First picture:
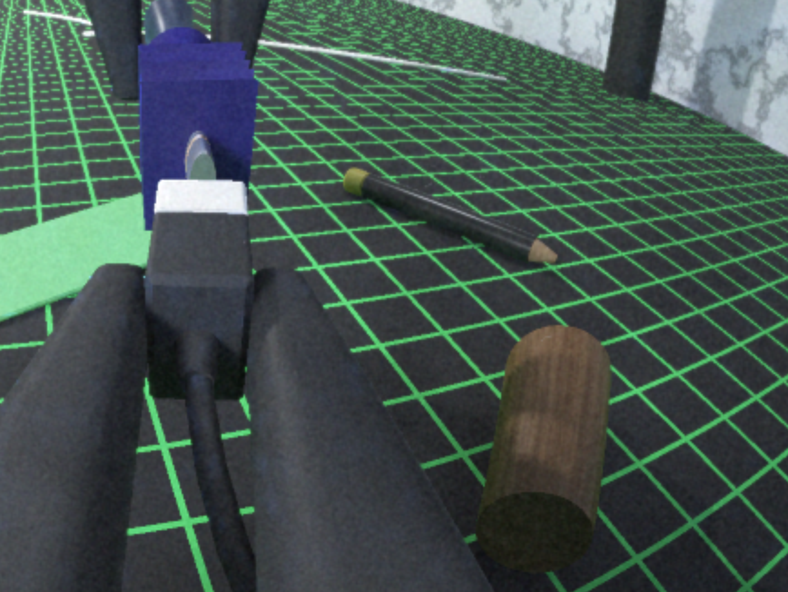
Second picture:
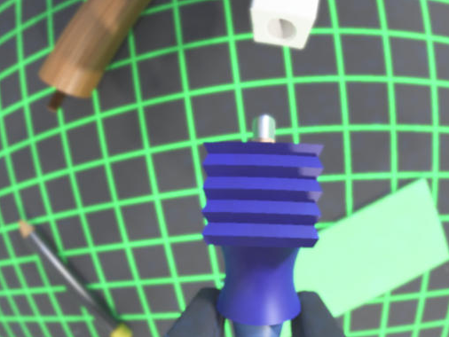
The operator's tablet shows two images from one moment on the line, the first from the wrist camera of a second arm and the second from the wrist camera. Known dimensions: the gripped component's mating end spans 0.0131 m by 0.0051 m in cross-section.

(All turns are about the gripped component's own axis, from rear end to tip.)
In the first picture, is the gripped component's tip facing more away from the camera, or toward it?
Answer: toward
